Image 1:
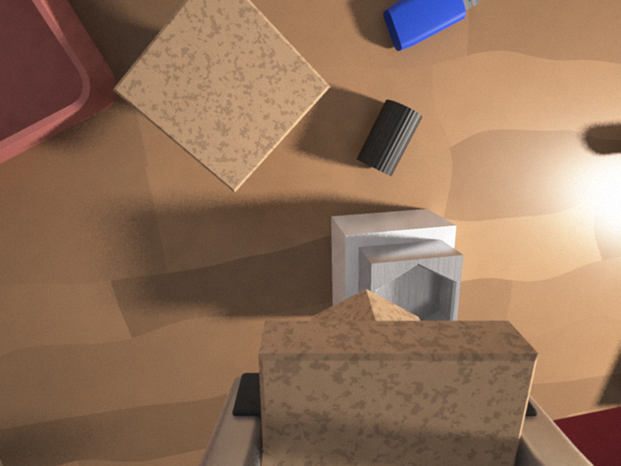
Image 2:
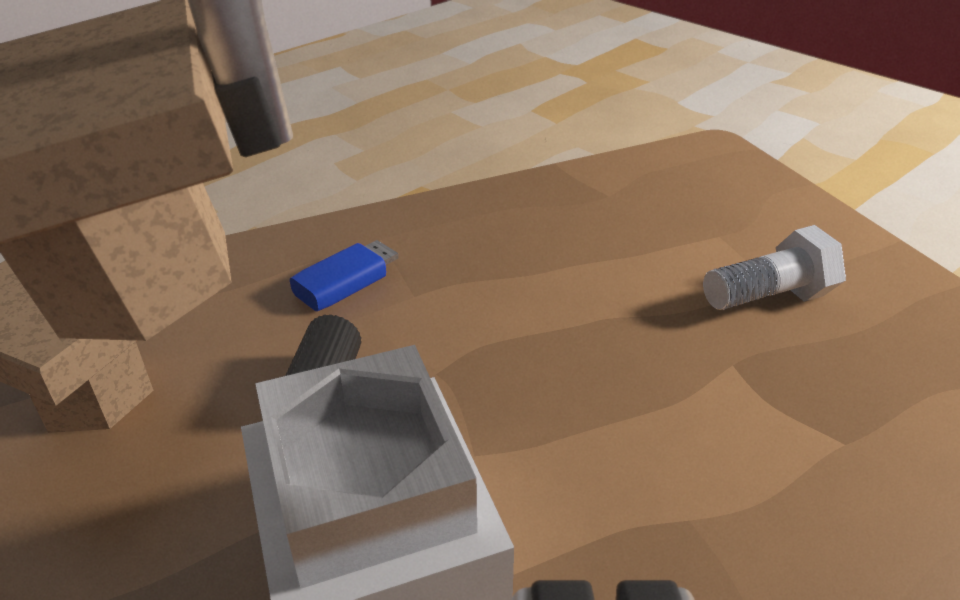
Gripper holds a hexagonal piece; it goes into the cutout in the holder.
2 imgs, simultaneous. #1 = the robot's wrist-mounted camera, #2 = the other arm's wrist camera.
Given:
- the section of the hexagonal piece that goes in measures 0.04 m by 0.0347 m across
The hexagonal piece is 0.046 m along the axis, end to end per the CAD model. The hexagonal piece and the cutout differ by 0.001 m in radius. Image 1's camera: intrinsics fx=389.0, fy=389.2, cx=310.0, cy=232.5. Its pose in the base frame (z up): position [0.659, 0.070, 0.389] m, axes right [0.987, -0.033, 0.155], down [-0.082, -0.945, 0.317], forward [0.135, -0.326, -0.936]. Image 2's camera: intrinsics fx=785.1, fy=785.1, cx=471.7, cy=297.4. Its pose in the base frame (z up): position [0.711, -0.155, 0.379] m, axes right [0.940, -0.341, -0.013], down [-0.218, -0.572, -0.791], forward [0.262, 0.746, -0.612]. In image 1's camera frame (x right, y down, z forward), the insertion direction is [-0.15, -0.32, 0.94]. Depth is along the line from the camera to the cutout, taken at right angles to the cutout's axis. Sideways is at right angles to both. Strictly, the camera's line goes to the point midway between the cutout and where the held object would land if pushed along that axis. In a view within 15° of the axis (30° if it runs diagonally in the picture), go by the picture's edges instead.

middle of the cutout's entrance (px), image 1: (415, 308)
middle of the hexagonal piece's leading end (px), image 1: (363, 343)
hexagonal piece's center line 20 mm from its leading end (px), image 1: (372, 384)
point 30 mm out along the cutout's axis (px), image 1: (446, 346)
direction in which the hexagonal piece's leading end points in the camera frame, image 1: [0.00, -0.31, 0.95]
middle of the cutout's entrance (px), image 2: (358, 427)
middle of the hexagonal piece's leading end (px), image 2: (146, 282)
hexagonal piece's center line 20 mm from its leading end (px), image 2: (102, 202)
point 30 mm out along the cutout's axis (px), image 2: (344, 332)
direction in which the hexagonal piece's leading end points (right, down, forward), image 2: [0.16, 0.75, 0.64]
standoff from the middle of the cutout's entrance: 42.9 mm
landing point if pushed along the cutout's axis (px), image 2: (193, 423)
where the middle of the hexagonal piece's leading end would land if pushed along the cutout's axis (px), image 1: (335, 286)

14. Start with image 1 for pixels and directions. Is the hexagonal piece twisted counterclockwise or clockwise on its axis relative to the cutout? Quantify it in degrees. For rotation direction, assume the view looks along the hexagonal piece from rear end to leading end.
2° clockwise

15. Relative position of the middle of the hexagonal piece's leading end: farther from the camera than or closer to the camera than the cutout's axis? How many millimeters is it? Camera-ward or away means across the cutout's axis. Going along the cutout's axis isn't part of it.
32.3 mm closer

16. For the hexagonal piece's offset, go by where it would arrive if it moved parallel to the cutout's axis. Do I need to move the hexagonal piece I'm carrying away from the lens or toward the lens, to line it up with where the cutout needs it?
I need to move it away from the lens.

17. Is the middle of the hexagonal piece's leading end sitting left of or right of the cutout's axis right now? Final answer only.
left

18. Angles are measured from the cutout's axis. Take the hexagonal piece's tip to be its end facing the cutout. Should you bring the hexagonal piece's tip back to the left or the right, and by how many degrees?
The left, 7°

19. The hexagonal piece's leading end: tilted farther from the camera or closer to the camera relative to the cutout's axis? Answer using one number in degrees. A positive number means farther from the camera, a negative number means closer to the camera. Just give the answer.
5

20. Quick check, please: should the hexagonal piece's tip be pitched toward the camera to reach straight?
Yes
